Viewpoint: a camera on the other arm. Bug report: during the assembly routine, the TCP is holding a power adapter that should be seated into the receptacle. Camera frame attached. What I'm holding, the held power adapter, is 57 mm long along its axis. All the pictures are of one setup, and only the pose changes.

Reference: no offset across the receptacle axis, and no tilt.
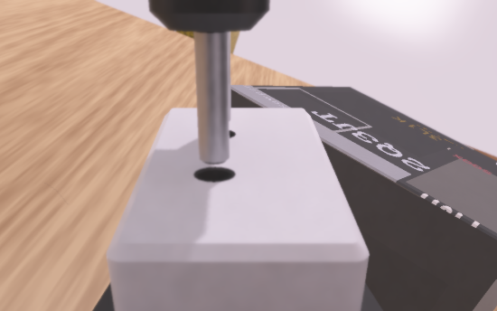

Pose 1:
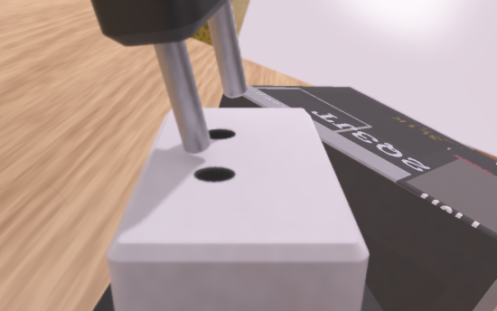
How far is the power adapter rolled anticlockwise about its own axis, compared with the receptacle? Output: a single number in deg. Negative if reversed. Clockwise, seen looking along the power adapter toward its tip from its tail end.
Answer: -19.4

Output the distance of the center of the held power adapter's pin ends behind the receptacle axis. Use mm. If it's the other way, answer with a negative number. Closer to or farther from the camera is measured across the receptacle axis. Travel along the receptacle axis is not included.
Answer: 6

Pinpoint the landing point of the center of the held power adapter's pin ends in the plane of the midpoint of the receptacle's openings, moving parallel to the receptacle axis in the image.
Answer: (218, 139)

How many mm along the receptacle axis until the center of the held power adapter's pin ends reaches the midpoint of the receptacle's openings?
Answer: 4 mm

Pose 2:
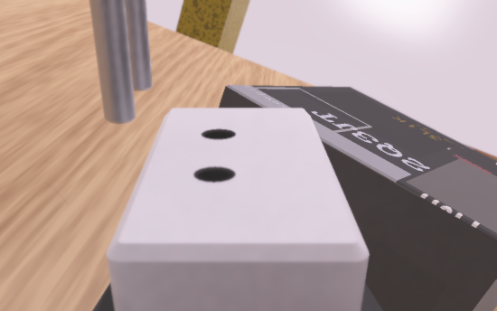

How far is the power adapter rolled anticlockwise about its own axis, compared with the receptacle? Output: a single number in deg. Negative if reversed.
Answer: 0.9

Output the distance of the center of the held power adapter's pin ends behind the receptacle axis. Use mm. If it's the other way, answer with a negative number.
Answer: 3

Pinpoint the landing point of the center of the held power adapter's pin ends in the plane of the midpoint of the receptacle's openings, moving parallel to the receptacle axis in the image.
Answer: (136, 149)

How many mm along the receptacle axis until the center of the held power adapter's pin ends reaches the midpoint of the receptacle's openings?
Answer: 8 mm

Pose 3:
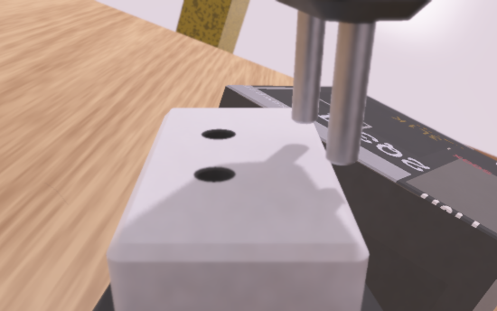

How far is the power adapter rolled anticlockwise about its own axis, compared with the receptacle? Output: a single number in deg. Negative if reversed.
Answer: 9.0

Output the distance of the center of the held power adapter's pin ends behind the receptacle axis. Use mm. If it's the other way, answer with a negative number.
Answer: -4

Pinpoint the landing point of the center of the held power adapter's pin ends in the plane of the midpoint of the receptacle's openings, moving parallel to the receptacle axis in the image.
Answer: (318, 162)

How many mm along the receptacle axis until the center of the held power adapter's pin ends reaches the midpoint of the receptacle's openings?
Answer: 4 mm

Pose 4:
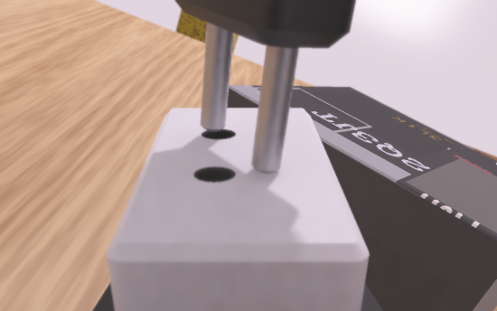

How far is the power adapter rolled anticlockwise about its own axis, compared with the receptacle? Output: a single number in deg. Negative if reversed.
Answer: 26.8

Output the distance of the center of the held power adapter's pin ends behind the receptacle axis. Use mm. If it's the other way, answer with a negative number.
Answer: 0

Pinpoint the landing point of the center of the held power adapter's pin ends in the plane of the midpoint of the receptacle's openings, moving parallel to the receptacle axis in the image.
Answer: (236, 151)

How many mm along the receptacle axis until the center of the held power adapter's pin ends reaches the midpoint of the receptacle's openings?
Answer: 1 mm

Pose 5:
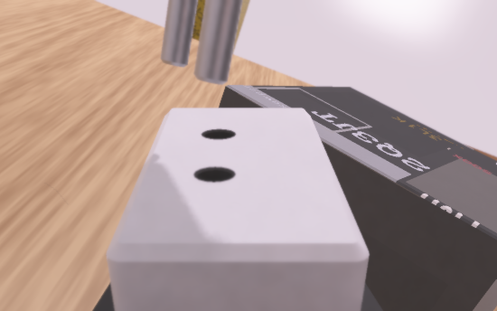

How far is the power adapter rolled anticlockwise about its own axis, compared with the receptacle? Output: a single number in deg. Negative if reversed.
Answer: 19.9

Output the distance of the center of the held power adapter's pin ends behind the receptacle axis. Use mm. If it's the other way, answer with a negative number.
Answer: -3

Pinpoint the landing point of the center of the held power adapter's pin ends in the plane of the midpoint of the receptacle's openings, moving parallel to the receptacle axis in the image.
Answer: (193, 159)

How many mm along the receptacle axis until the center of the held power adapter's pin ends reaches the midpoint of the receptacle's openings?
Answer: 13 mm

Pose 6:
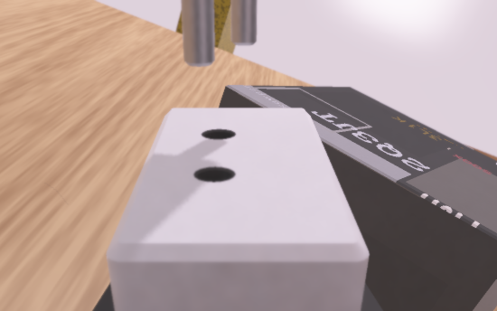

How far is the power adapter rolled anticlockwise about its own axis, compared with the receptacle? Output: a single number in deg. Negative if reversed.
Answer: -20.0

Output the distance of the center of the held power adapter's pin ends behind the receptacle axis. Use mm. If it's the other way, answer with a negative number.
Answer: 6

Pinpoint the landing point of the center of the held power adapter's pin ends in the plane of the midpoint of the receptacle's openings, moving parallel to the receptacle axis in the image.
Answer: (224, 141)

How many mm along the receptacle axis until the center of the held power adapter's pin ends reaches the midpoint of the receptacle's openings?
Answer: 14 mm

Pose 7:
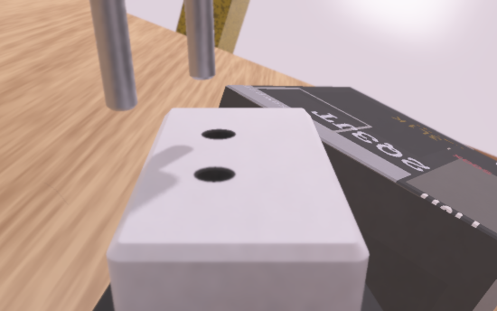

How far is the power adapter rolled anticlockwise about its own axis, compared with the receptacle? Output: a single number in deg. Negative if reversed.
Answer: -33.1

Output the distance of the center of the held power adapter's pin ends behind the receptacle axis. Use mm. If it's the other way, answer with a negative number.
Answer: 1

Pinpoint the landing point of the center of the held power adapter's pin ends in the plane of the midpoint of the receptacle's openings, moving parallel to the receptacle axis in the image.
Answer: (170, 151)

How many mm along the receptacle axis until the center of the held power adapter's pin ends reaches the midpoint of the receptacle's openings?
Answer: 9 mm
